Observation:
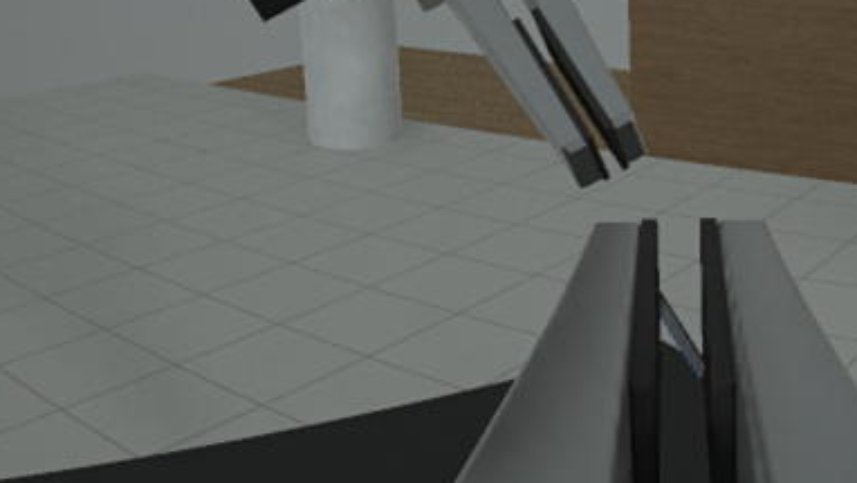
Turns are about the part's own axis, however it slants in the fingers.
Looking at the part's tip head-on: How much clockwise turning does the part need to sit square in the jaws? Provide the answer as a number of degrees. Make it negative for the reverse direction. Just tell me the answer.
-30
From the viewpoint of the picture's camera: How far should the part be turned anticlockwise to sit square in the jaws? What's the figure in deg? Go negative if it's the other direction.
-30
